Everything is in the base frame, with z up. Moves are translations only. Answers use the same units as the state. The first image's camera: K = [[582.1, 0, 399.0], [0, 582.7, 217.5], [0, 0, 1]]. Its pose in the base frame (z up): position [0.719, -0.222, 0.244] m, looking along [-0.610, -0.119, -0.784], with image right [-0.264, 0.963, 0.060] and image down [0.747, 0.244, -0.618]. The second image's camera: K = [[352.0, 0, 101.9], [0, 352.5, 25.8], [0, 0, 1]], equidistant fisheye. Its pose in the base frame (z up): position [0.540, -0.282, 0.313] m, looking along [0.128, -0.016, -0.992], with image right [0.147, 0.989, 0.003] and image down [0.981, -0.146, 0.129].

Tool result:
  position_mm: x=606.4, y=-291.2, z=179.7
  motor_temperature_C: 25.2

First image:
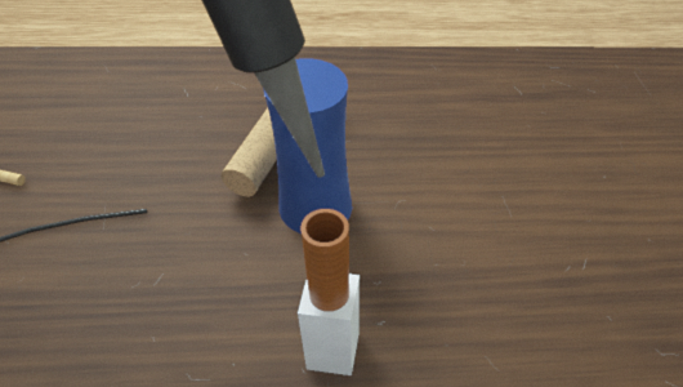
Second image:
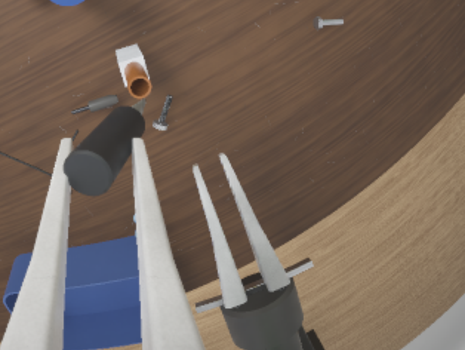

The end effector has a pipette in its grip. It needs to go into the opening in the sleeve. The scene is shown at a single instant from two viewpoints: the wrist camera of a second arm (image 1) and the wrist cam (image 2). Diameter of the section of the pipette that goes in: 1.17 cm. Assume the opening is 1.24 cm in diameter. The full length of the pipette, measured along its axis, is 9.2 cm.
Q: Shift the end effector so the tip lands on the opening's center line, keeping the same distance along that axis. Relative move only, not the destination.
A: x=-0.2, y=0.1, z=0.0

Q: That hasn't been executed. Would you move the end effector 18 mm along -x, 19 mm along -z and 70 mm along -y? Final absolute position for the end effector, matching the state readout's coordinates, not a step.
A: x=588.4, y=-361.2, z=160.7

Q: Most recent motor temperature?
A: 25.2 C
